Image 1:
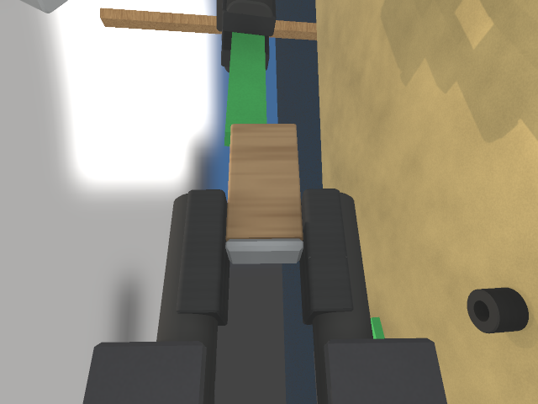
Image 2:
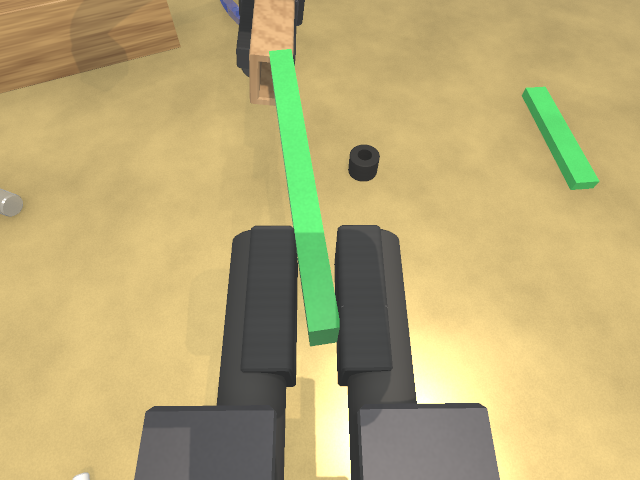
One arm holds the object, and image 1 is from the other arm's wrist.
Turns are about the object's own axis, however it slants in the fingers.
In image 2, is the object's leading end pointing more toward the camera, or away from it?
away
